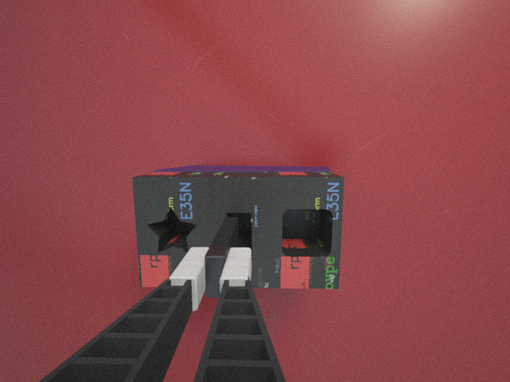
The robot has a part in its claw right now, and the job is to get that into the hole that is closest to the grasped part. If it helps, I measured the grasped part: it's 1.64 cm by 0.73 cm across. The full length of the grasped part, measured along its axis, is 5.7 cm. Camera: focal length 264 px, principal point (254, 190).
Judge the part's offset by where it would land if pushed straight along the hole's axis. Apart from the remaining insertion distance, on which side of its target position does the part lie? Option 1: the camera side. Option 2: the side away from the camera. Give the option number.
1

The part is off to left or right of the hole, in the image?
Left
